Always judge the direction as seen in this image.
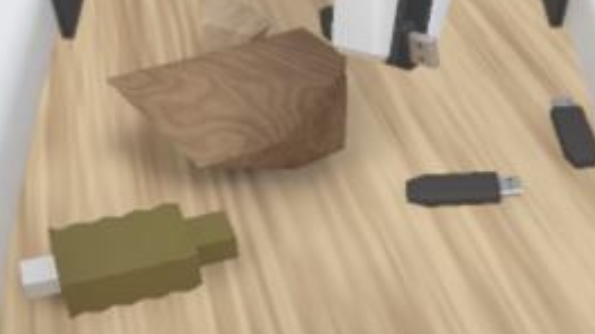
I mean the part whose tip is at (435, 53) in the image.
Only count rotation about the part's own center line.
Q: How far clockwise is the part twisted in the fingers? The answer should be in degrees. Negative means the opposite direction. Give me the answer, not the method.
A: -28
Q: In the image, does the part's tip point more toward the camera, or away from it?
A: toward
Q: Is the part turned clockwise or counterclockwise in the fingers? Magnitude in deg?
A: counterclockwise, 28°
